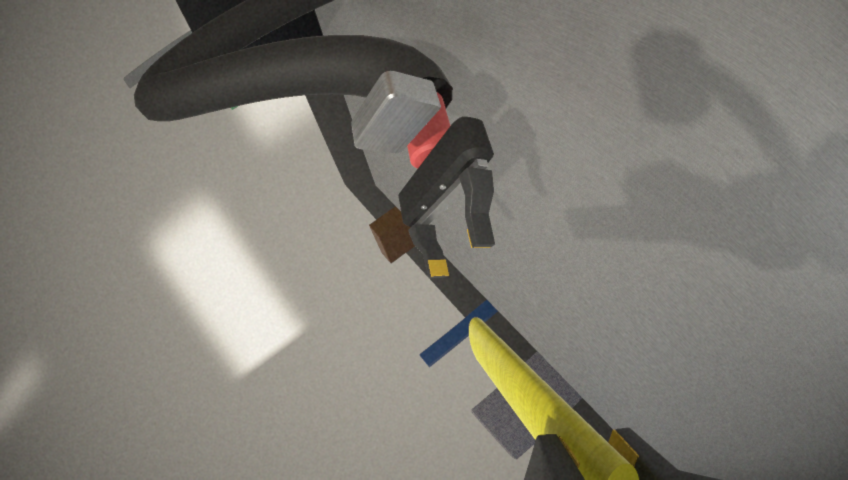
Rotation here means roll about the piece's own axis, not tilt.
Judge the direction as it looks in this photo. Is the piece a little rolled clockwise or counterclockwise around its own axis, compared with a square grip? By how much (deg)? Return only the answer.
25° counterclockwise
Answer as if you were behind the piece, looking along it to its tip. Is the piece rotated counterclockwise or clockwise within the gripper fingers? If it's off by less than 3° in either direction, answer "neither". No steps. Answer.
Counterclockwise
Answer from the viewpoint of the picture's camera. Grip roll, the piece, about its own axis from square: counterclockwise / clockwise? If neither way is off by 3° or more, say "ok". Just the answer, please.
Counterclockwise
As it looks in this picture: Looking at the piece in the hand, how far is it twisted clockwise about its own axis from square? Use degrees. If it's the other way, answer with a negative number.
-25
